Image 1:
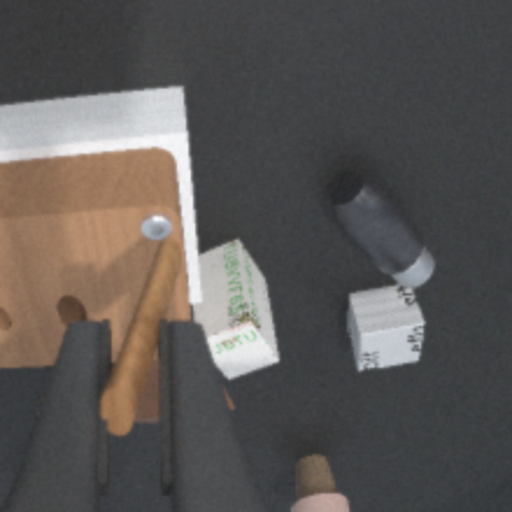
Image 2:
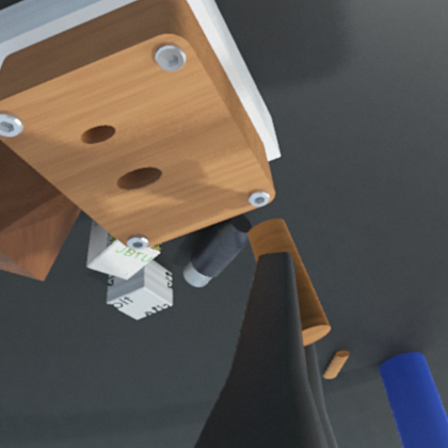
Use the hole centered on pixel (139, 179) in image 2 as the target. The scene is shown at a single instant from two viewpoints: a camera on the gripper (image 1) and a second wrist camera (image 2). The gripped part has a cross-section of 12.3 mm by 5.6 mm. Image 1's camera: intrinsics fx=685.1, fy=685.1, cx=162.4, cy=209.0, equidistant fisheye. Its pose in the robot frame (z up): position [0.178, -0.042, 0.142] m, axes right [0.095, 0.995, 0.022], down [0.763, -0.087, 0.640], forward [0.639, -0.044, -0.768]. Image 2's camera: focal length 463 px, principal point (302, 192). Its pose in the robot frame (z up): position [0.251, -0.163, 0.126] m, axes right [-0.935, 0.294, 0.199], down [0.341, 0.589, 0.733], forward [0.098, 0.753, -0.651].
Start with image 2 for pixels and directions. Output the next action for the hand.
Swing the gripped part's rear end 4.0° to the left and 14.7° further from the camera, pivoting on its tip. Roll it 6.4° anticlockwise, as seen from its rear end. Move the gripped part 36.8 mm to the left and 14.0 mm nearer to the camera. Then push it straight in.
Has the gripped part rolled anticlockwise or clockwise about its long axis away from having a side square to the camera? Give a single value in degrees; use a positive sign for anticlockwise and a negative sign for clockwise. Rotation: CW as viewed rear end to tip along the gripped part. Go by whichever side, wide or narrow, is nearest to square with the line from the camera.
1.2
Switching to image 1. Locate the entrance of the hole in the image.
(72, 314)
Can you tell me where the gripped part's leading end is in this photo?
(168, 260)
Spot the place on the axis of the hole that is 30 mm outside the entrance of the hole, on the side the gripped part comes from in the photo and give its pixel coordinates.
(63, 410)
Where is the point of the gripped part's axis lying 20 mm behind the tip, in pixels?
(148, 319)
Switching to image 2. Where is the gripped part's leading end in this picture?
(266, 228)
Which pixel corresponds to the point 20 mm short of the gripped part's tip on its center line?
(281, 269)
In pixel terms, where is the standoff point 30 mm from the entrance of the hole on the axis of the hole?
(135, 263)
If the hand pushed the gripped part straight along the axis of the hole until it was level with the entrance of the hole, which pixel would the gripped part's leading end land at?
(260, 200)
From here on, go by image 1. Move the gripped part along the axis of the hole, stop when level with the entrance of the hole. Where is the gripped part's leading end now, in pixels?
(167, 223)
